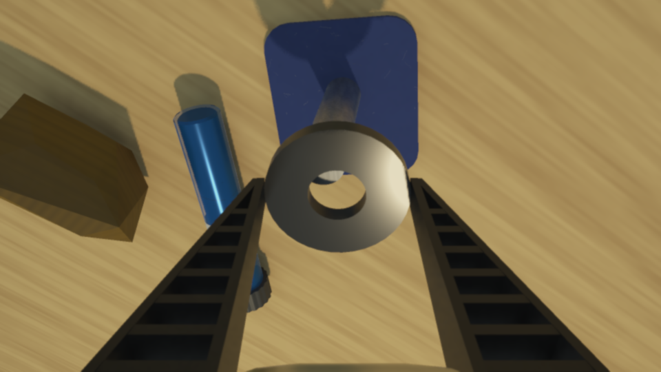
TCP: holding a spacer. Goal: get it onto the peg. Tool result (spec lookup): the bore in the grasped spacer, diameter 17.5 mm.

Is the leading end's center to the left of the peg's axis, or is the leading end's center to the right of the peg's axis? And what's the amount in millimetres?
6.5 mm right
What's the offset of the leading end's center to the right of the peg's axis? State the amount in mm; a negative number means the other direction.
+6.5
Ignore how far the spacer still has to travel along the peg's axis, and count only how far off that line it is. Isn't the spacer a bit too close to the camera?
No
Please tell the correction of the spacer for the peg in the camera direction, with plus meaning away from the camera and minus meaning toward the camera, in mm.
-2.1 mm
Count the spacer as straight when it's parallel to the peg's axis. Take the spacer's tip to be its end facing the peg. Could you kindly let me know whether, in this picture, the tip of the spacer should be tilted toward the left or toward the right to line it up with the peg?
The tip should be tilted toward the right.
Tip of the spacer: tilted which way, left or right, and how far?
5° to the left
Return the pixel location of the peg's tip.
[321, 165]
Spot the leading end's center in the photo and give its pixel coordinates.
[337, 185]
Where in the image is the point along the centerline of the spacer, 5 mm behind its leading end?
[337, 194]
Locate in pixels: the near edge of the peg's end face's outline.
[326, 145]
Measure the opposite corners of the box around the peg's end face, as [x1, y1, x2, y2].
[298, 144, 344, 184]
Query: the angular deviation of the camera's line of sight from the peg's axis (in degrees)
31
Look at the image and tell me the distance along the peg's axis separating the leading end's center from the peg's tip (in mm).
5.5
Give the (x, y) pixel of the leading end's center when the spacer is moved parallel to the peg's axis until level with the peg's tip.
[339, 176]
